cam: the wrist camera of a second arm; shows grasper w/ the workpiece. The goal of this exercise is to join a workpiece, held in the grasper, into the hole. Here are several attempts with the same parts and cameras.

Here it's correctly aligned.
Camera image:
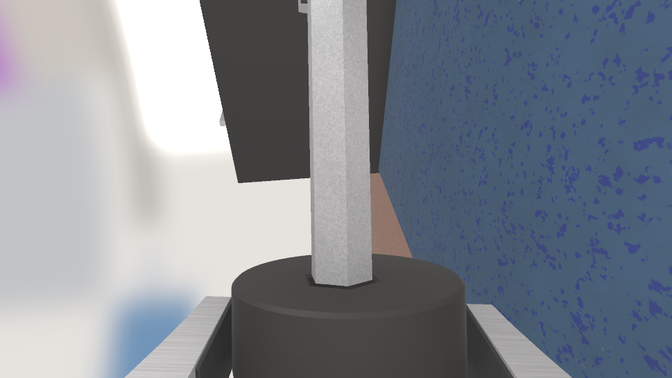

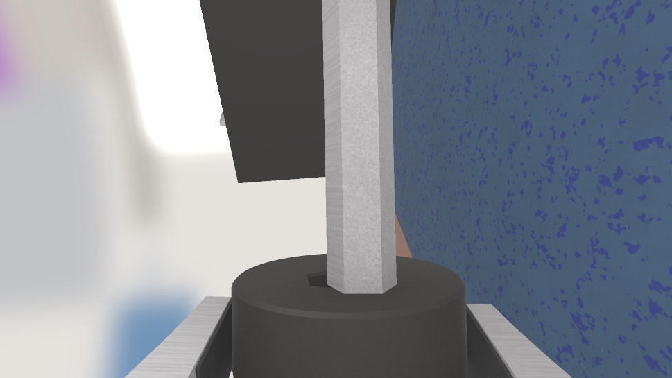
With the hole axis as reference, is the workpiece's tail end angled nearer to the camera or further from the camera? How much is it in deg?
0°
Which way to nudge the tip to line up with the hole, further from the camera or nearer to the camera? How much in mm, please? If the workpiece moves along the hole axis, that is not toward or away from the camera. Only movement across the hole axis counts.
Further, 6.5 mm
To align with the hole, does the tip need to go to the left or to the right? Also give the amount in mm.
Left, 5.0 mm
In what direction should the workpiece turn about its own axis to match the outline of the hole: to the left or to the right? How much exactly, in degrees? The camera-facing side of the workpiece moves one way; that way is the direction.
Left, 18°
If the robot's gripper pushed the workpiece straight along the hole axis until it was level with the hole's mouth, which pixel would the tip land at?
(361, 285)
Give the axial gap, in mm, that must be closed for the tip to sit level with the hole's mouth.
0.2 mm

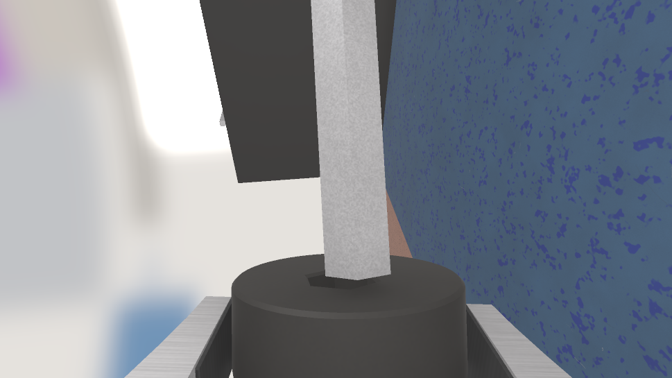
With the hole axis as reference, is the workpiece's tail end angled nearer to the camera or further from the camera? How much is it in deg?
0°
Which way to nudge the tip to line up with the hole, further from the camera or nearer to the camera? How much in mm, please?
Further, 9.3 mm
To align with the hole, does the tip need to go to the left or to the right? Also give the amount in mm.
Left, 4.1 mm
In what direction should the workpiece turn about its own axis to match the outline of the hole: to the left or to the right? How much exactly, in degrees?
Right, 15°
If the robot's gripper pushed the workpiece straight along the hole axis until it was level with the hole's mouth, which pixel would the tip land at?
(358, 288)
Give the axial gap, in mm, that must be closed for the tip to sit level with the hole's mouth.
4.0 mm

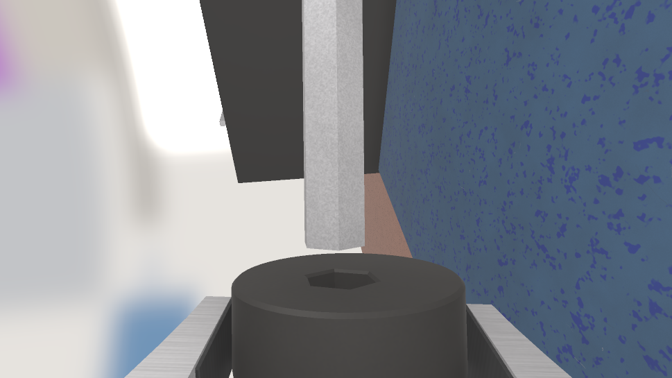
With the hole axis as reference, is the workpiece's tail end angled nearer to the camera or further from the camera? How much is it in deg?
Nearer, 2°
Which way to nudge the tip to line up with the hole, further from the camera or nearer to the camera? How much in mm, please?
Further, 1.6 mm
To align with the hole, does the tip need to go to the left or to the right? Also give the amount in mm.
Right, 1.7 mm
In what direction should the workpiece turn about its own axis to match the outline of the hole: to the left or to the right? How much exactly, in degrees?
Right, 2°
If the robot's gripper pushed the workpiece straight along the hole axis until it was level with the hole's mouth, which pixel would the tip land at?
(334, 279)
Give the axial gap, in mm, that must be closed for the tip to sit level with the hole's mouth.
8.9 mm

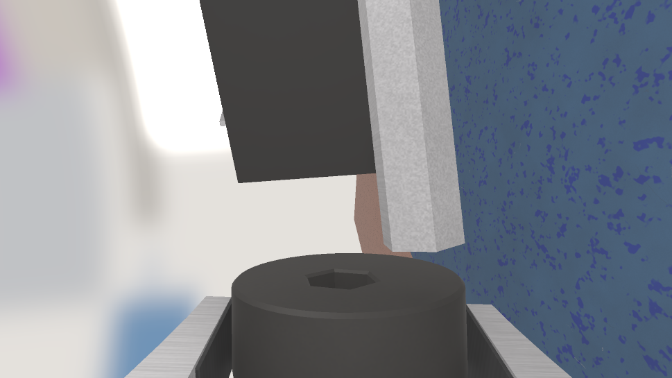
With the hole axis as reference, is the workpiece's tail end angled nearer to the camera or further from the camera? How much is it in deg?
Nearer, 2°
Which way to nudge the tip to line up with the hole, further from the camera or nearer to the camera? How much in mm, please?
Further, 15.9 mm
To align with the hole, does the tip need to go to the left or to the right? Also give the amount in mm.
Left, 18.2 mm
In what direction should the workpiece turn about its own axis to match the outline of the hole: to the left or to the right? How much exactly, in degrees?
Right, 7°
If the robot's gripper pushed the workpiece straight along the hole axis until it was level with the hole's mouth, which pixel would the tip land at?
(423, 300)
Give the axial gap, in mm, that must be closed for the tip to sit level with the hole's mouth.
11.3 mm

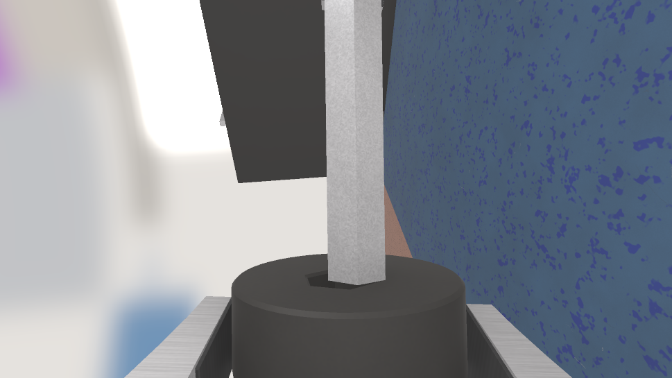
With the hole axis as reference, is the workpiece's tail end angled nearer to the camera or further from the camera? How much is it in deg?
Nearer, 1°
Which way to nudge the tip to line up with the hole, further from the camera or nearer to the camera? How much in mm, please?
Nearer, 1.0 mm
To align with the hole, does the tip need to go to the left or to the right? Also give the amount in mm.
Left, 3.7 mm
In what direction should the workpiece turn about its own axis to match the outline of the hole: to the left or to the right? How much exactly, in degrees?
Right, 10°
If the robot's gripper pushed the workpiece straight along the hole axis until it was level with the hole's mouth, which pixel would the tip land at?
(355, 276)
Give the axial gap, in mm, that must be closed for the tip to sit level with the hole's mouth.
0.3 mm

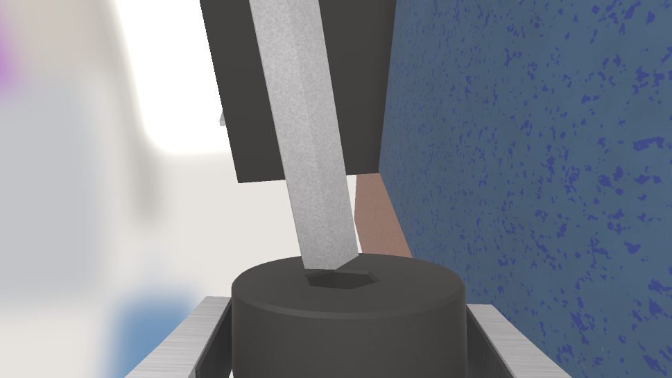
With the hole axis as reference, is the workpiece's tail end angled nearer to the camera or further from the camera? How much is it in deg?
Nearer, 16°
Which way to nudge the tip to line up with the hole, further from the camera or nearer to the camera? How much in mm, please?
Nearer, 2.4 mm
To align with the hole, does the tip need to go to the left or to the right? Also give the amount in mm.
Right, 3.0 mm
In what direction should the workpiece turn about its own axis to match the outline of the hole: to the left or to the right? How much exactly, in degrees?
Left, 1°
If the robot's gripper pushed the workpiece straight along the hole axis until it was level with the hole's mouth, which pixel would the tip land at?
(329, 275)
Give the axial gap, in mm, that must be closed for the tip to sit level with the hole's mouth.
5.3 mm

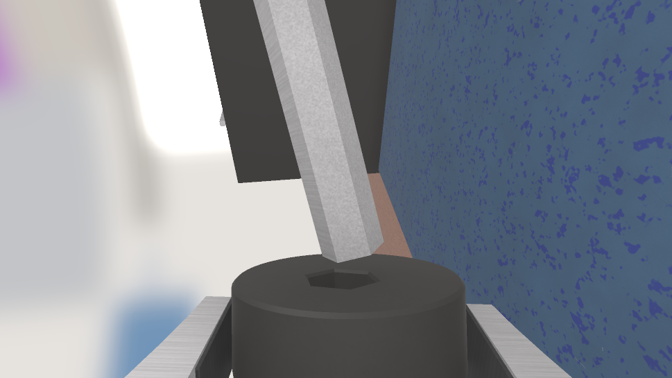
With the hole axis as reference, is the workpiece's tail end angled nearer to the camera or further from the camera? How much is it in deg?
Nearer, 9°
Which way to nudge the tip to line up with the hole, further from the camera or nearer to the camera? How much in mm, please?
Nearer, 0.7 mm
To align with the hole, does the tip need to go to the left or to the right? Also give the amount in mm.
Left, 3.2 mm
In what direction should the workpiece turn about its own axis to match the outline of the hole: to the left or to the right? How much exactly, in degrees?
Left, 18°
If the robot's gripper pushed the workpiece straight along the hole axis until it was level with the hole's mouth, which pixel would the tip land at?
(353, 277)
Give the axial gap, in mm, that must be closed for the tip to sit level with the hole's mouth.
7.1 mm
